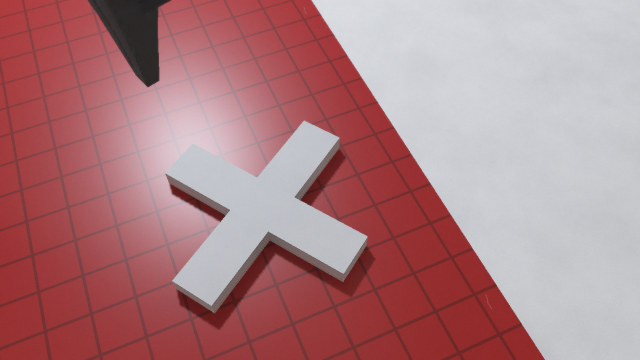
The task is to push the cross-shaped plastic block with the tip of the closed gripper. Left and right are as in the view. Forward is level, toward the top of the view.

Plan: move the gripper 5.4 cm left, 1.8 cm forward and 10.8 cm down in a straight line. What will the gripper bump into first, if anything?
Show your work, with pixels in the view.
Path of the gripper's tip: (148, 79) to (113, 175)
Height above the table: 13.0 cm to 2.2 cm
Nothing is in the way.
Answer: Nothing
